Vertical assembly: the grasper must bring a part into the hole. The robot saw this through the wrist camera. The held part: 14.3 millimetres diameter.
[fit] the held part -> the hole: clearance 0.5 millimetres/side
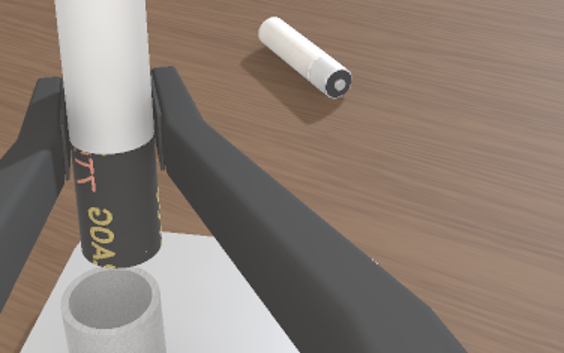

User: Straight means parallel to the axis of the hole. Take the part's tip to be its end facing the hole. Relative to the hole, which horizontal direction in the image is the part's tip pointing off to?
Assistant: Left

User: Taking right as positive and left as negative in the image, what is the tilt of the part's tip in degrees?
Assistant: -2°

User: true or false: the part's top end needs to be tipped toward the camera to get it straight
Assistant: true

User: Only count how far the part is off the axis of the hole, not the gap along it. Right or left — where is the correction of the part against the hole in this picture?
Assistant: Left

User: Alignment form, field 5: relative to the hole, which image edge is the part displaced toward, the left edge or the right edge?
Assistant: Right edge
